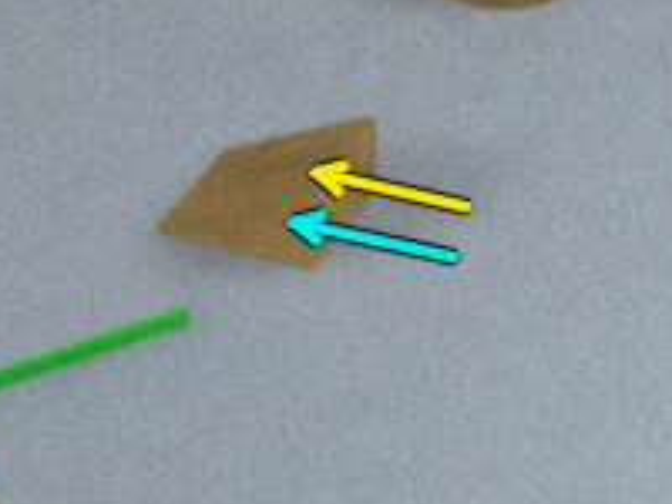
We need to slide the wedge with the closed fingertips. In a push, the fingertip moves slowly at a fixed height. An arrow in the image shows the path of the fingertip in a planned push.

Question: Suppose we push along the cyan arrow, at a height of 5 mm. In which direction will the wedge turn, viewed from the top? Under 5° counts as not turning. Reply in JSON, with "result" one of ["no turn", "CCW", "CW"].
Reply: {"result": "CW"}
